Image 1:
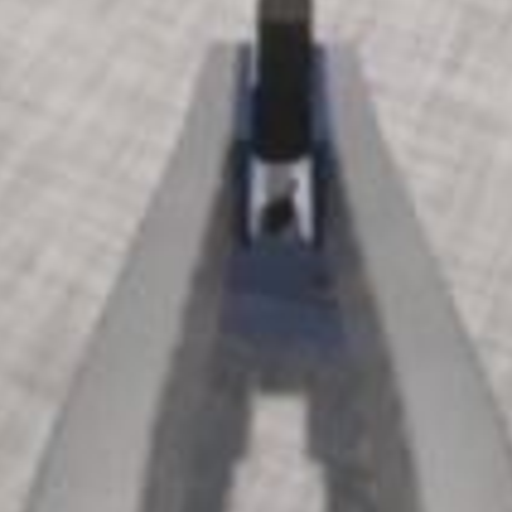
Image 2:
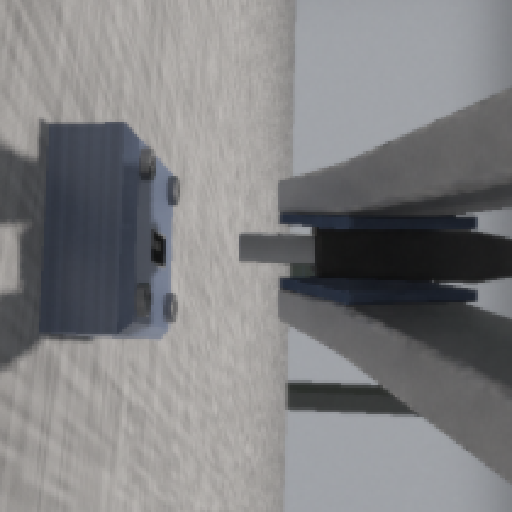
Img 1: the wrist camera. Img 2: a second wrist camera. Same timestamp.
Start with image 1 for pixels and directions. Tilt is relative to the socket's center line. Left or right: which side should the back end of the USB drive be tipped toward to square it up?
Left
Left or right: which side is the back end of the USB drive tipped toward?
Right
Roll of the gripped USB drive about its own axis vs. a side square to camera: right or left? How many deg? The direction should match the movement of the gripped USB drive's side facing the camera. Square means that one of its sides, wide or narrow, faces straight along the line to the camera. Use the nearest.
Right, 2°
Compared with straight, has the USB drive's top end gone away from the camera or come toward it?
Away
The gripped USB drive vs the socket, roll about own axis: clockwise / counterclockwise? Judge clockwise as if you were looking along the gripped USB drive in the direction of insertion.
Counterclockwise
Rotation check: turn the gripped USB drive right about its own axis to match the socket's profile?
No
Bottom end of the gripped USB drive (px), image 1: (277,167)
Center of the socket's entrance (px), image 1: (281,204)
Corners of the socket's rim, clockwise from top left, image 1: (272,172), (300,176), (289,237), (260,233)
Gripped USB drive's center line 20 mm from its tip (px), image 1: (281,90)
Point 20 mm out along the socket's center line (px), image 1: (281,146)
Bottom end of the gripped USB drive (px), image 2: (239,246)
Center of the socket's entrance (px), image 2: (158,249)
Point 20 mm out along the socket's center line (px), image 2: (279,250)
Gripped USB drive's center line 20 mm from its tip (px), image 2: (363,250)
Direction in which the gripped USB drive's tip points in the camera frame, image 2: [-0.99, -0.03, 0.13]
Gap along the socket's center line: 13.6 mm
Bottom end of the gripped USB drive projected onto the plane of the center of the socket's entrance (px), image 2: (158,245)
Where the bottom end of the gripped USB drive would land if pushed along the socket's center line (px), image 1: (277,205)
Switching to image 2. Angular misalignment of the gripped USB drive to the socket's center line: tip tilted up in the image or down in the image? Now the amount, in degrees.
Up, 2°
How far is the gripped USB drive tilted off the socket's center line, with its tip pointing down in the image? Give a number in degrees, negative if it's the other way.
-2
